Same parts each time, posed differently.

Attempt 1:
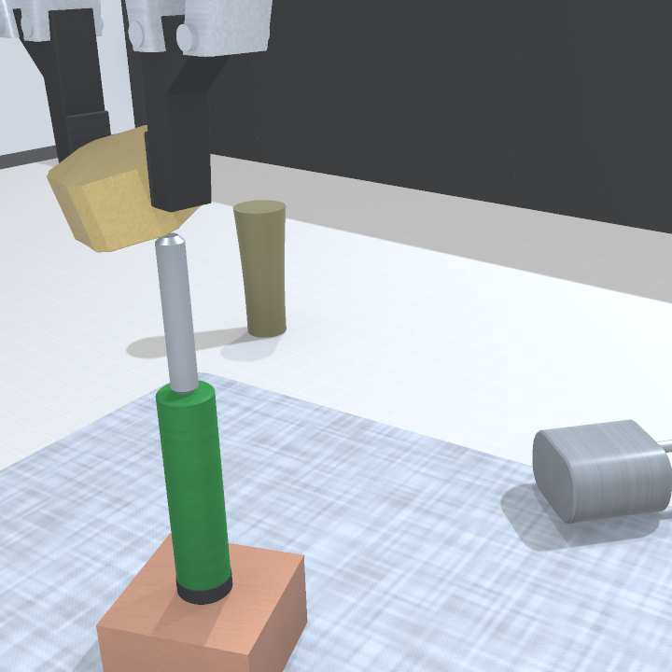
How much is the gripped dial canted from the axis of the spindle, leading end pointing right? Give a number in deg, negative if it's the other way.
15
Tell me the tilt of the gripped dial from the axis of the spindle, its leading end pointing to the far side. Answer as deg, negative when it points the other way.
7
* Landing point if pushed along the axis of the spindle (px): [144, 242]
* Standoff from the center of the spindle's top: 5 mm

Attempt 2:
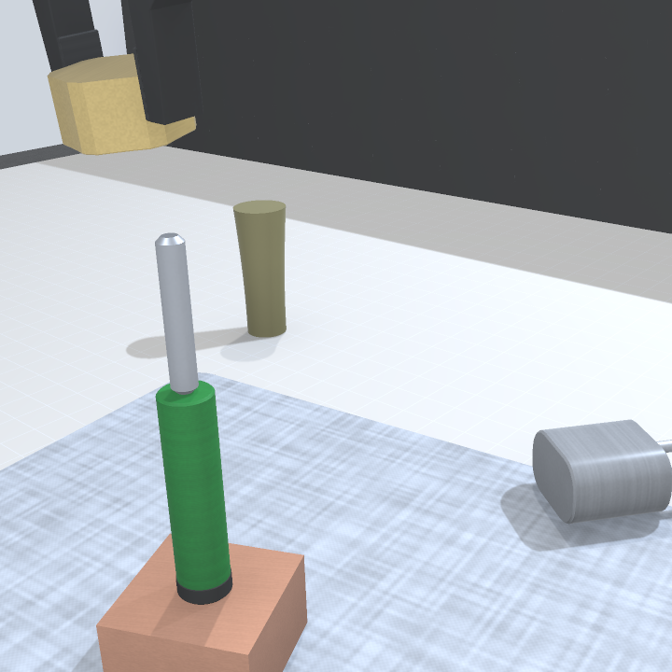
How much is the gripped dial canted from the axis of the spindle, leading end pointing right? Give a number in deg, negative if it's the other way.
5
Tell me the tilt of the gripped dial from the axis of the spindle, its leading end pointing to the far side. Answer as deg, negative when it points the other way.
4
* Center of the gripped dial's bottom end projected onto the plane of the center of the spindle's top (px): [141, 225]
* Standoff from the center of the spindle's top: 21 mm

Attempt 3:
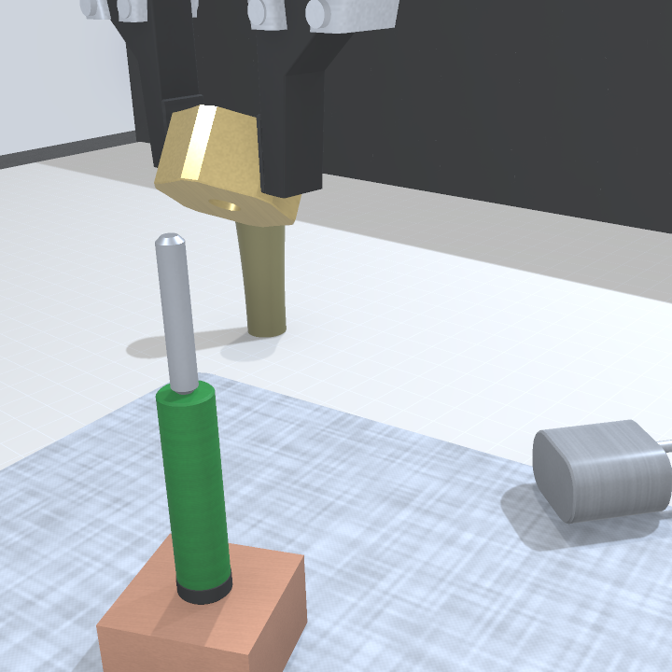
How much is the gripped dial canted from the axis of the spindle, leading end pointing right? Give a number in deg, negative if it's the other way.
-19
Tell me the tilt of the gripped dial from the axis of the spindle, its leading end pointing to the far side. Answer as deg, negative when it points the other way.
-27
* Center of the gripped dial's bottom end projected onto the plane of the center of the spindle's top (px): [228, 253]
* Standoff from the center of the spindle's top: 10 mm
